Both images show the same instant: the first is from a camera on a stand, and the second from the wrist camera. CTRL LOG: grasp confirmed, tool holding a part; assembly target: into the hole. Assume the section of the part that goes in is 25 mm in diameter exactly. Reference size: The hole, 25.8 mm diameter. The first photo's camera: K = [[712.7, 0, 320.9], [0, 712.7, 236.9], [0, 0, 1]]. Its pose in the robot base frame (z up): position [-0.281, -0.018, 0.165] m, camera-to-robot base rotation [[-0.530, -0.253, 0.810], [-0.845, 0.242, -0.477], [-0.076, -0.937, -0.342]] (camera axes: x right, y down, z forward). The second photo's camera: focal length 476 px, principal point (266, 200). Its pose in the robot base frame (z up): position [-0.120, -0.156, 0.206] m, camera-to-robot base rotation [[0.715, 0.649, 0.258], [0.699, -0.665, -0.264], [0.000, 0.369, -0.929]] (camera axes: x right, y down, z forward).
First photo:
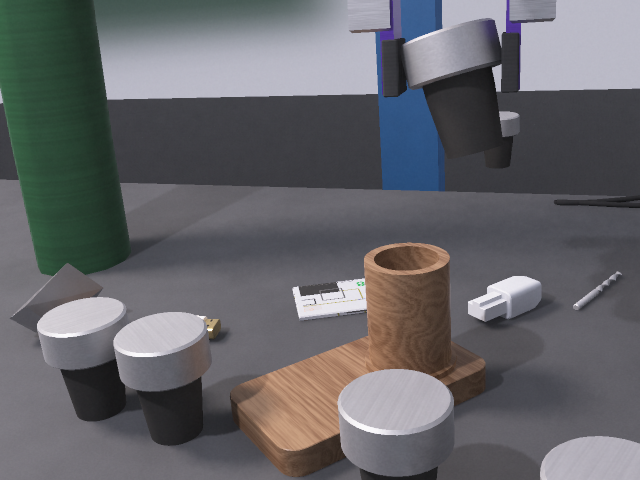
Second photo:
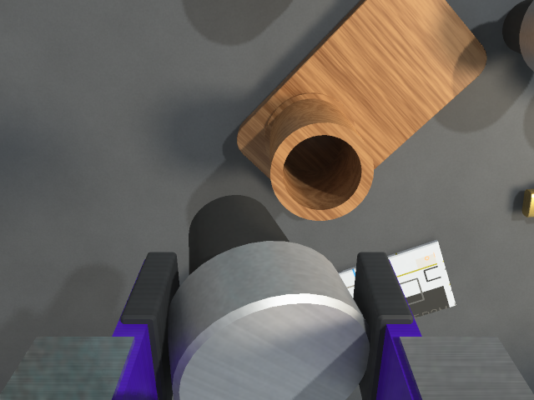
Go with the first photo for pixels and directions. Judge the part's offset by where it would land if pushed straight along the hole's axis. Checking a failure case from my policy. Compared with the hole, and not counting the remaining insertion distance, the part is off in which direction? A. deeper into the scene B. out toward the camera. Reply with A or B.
B
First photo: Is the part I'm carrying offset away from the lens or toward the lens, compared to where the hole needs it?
It's offset toward the lens.
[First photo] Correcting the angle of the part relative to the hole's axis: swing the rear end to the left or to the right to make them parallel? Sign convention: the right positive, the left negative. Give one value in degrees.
13
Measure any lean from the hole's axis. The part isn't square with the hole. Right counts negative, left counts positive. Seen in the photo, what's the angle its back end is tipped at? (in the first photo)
13°
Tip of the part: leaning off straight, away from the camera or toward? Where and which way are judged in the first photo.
Toward
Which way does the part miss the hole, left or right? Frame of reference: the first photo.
right
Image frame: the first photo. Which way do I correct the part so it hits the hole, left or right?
left
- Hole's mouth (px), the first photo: (406, 257)
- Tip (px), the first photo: (475, 151)
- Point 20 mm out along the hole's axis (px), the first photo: (404, 209)
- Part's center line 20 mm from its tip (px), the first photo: (461, 98)
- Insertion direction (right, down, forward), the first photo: [0.08, 0.94, 0.34]
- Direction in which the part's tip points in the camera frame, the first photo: [0.27, 0.96, 0.12]
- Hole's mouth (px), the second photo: (322, 173)
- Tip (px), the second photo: (231, 231)
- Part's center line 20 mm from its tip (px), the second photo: (248, 284)
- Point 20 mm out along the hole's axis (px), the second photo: (329, 195)
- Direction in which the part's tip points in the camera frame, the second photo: [-0.24, -0.50, 0.83]
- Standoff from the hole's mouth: 42.4 mm
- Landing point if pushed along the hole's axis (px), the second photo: (240, 175)
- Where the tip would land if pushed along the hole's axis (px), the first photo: (475, 258)
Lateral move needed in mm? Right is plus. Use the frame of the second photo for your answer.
26.7 mm
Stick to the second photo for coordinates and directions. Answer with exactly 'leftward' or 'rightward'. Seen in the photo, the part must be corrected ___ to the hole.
rightward
